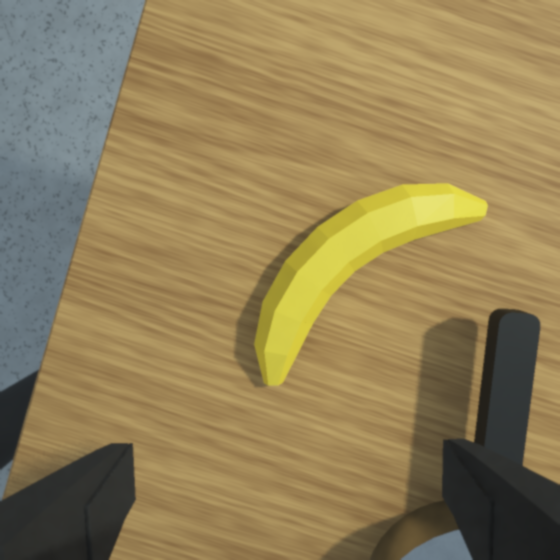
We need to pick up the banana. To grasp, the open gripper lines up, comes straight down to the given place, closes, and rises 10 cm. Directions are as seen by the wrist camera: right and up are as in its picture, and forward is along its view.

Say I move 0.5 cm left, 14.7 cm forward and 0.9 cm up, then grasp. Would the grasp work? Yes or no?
No

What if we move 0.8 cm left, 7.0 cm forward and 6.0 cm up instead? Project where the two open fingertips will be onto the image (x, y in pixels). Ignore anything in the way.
(164, 259) and (365, 255)

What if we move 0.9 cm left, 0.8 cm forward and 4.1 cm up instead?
(112, 316) and (402, 312)
